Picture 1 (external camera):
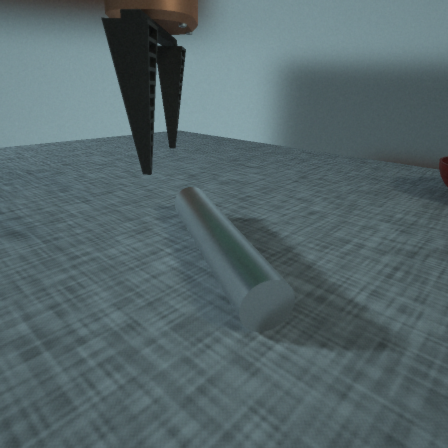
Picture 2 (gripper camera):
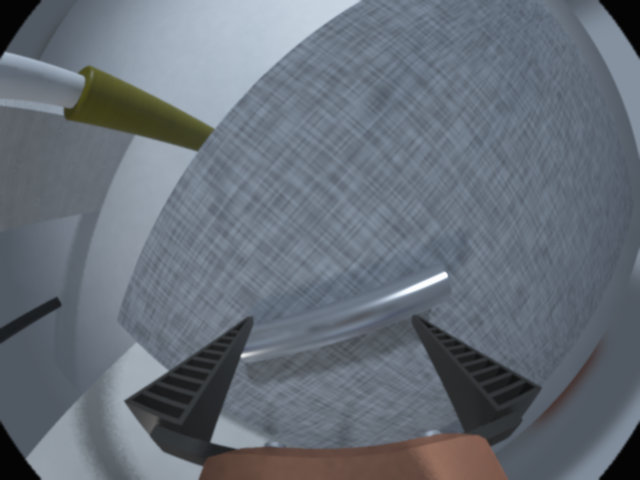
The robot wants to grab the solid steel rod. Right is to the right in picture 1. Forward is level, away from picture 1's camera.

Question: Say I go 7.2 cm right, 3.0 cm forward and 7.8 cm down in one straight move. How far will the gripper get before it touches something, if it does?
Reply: About 7.6 cm
